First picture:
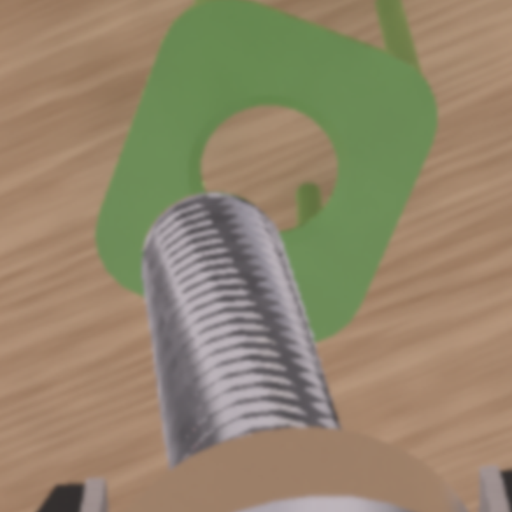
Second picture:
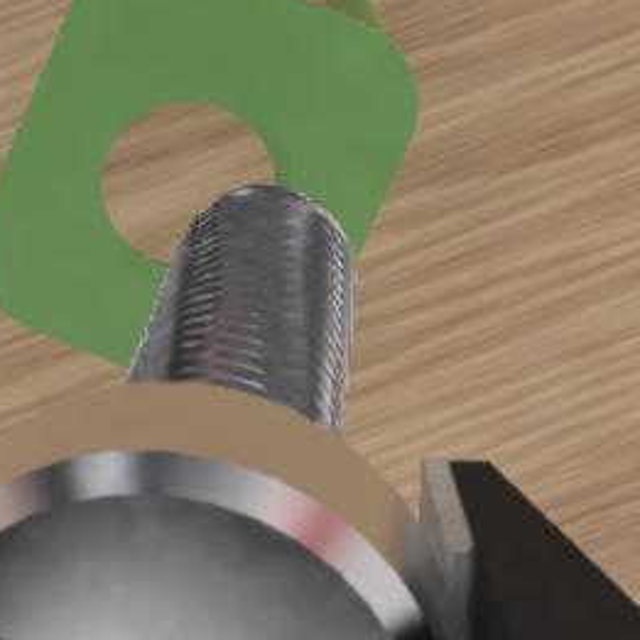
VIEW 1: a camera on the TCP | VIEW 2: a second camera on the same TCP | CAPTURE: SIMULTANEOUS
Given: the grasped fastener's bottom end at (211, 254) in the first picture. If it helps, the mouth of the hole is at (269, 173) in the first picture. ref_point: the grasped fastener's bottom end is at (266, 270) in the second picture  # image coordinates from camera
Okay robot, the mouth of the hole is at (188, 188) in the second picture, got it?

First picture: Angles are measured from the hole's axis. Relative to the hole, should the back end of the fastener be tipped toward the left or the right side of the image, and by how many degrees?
Toward the left side, 7 degrees
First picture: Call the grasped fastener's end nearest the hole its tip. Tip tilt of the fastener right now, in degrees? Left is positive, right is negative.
+7°
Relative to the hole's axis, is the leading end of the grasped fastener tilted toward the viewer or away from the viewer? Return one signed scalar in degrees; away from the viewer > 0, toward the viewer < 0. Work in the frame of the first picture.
0
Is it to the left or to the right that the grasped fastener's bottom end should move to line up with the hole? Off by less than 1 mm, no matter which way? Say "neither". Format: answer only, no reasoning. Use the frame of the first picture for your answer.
right
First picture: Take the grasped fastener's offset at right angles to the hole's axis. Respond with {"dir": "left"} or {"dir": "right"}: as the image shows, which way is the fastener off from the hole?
{"dir": "left"}
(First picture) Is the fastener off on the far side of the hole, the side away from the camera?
Yes
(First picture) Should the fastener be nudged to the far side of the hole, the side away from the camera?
No
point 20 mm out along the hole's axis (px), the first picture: (269, 221)
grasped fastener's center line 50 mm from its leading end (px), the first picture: (251, 430)
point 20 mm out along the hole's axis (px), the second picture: (190, 238)
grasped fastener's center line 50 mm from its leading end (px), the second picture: (222, 451)
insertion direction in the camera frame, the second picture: [0.00, -0.20, 0.98]
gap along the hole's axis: 32 mm
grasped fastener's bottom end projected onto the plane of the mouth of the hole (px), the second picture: (254, 187)
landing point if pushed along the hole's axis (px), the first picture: (217, 175)
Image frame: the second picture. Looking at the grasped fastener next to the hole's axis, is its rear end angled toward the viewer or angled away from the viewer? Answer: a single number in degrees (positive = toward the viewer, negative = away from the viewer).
+1
